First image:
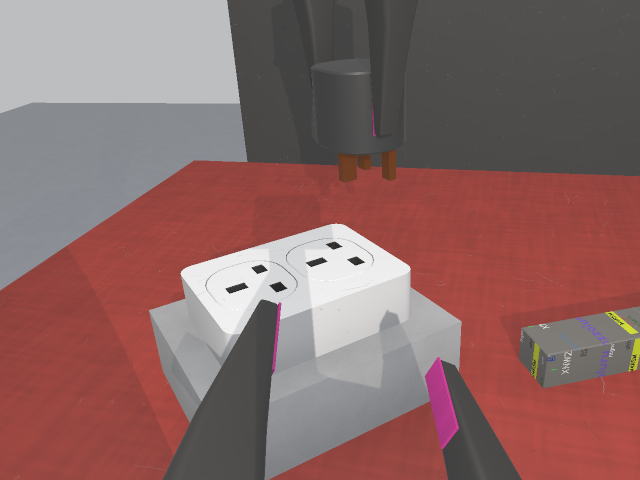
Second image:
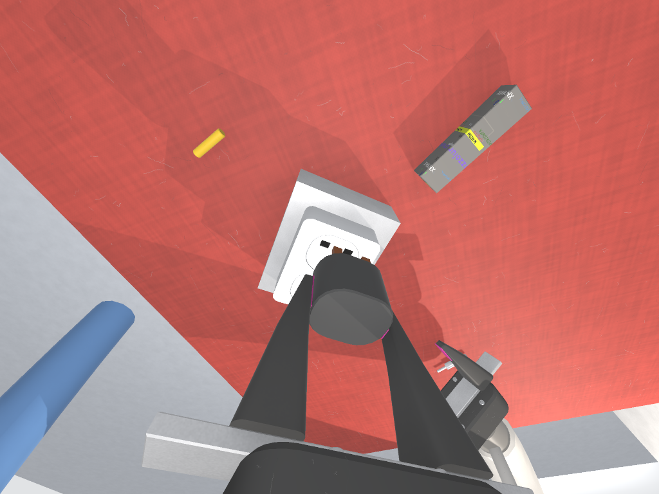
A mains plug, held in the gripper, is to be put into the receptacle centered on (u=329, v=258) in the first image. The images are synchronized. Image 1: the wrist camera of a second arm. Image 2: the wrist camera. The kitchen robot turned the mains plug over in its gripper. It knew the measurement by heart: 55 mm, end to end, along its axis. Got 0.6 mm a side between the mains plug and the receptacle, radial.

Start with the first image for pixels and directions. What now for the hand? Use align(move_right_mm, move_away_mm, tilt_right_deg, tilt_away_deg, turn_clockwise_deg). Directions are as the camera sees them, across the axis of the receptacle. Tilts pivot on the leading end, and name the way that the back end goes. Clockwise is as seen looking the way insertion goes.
align(-18.3, -10.2, 0, -2, 0)
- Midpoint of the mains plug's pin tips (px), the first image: [360, 177]
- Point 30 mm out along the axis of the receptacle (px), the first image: [325, 204]
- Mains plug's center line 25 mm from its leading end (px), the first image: [359, 128]
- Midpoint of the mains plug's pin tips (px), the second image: [345, 264]
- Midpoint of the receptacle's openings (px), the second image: [332, 256]
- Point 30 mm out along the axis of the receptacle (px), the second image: [333, 277]
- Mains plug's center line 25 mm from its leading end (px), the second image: [347, 285]
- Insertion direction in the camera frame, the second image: [-0.01, -0.52, 0.86]
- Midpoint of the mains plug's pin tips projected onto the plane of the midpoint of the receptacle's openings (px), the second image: [342, 238]
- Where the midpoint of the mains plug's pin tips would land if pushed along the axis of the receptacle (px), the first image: [363, 247]
